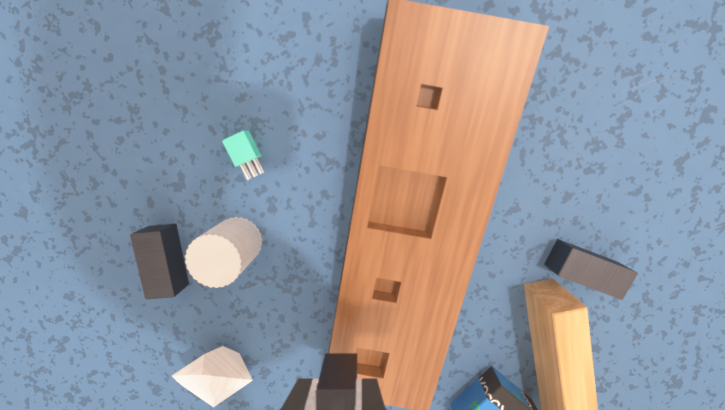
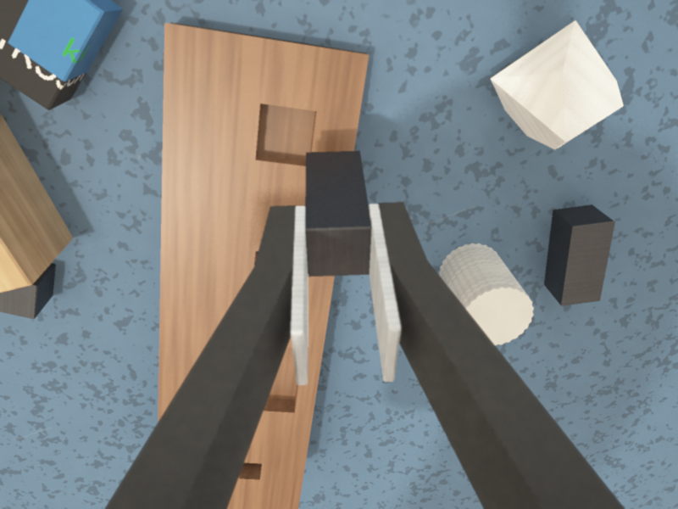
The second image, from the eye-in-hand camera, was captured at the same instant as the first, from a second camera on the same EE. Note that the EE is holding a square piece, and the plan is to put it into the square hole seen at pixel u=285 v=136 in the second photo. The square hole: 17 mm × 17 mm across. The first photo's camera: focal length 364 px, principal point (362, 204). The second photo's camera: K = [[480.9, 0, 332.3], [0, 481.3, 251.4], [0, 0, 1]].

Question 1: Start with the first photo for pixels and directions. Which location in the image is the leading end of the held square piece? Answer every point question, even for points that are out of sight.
(341, 368)
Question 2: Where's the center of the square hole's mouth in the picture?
(370, 363)
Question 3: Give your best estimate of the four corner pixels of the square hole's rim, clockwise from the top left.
(356, 347), (389, 353), (383, 378), (351, 373)
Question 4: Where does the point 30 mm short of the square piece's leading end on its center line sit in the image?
(336, 403)
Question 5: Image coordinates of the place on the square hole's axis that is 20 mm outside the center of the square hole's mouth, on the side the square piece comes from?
(368, 395)
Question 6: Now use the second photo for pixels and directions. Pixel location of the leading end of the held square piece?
(333, 174)
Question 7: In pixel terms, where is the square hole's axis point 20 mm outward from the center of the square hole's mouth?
(284, 146)
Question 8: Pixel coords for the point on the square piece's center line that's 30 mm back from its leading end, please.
(337, 241)
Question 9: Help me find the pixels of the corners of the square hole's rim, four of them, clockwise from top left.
(260, 103), (316, 111), (309, 166), (255, 160)
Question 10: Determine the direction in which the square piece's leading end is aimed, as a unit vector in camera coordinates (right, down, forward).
[-0.04, -0.66, 0.75]
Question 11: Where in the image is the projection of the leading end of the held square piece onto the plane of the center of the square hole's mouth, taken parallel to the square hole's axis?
(329, 164)
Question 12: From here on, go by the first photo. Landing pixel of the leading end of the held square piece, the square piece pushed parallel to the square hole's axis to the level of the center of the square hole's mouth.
(344, 347)
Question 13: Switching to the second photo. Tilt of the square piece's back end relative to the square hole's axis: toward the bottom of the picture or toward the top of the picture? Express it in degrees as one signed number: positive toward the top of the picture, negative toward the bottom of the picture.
-20
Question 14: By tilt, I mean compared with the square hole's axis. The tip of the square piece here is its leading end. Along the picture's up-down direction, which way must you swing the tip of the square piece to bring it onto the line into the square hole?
Downward
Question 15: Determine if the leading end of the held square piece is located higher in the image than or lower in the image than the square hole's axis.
lower
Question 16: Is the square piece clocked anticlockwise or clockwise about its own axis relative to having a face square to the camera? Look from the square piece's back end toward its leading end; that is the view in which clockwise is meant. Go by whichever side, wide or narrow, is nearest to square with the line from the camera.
clockwise
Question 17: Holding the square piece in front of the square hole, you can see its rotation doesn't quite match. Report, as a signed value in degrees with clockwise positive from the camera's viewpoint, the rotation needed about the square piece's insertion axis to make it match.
+10 degrees
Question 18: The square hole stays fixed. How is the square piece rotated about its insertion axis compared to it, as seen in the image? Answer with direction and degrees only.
counterclockwise 10 degrees
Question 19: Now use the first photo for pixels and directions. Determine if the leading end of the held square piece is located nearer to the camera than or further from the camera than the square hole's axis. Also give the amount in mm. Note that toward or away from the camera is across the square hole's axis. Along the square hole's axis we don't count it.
nearer, 8 mm
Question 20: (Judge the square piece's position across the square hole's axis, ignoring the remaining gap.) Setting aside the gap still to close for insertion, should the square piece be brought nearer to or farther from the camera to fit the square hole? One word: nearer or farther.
farther
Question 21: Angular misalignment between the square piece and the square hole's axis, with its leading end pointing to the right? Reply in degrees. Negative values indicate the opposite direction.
-1
